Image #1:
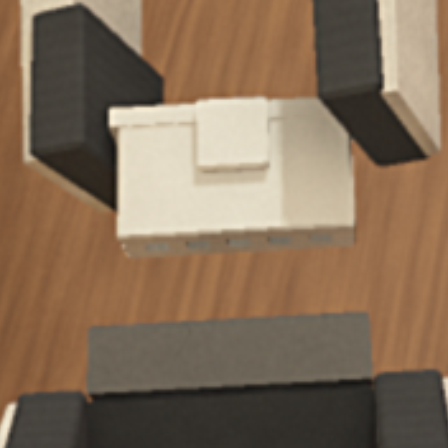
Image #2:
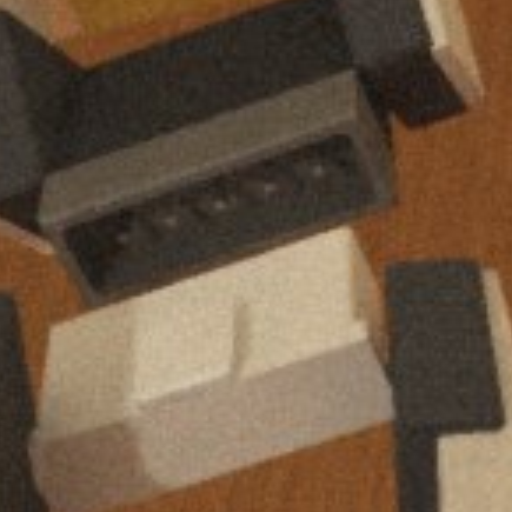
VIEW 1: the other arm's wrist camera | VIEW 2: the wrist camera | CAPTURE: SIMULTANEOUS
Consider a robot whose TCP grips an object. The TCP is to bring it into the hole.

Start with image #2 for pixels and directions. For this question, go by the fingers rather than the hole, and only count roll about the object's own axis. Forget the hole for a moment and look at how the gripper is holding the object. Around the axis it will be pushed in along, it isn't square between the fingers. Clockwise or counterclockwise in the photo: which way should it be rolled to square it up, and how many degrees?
clockwise, 18 degrees
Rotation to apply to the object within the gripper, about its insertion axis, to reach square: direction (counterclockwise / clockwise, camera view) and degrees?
clockwise, 18°
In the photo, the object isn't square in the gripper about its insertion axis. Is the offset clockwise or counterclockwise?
Counterclockwise
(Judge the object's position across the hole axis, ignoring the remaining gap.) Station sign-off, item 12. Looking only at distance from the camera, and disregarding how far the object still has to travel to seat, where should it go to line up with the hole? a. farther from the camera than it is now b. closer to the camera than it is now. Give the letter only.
b
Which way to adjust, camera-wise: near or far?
Near.
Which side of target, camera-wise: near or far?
Far.
